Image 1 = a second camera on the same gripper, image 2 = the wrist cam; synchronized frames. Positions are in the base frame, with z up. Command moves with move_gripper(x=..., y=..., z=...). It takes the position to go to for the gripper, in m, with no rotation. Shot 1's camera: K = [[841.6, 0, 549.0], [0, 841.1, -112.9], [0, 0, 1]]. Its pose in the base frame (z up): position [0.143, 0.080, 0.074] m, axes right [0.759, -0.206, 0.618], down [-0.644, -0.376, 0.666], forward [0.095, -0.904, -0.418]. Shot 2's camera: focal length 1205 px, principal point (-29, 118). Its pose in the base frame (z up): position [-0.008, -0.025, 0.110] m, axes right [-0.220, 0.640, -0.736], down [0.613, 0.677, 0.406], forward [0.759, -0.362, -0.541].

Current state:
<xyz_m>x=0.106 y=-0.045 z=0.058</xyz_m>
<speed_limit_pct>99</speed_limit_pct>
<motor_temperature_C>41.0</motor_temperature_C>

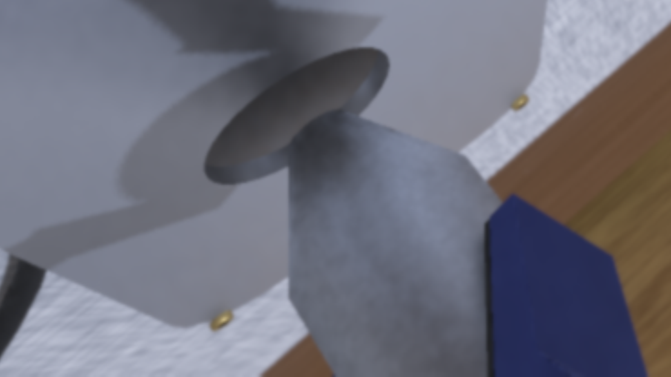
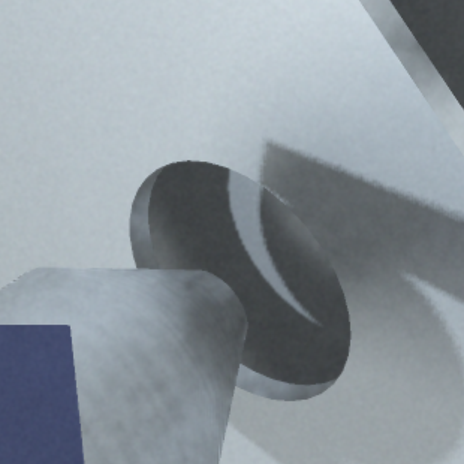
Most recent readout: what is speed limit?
99%
